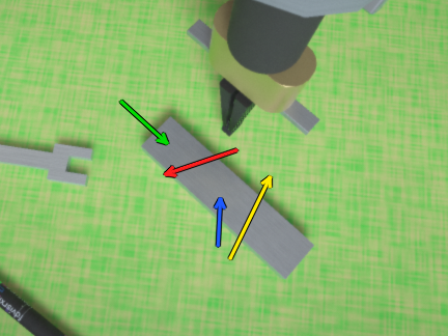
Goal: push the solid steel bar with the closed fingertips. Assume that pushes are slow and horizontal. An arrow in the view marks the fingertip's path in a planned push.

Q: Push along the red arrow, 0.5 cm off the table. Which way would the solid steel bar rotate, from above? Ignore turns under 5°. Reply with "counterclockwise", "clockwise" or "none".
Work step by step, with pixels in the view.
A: The push goes from [236, 150] to [165, 174].
In the view, it goes mostly left.
The center of mass is at [224, 195].
The push's line passes above the center of mass.
Pushing left, above the center of mass, turns it counterclockwise.
Answer: counterclockwise
